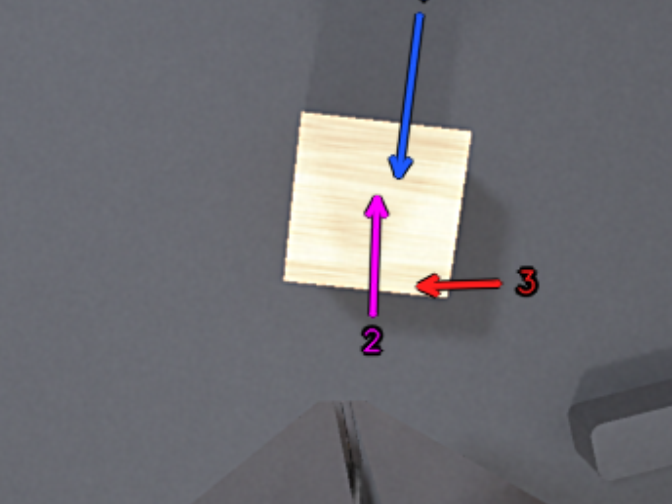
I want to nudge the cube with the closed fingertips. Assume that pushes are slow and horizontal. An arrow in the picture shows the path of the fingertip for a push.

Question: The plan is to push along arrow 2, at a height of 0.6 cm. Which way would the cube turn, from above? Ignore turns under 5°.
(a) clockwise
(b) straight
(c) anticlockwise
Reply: c
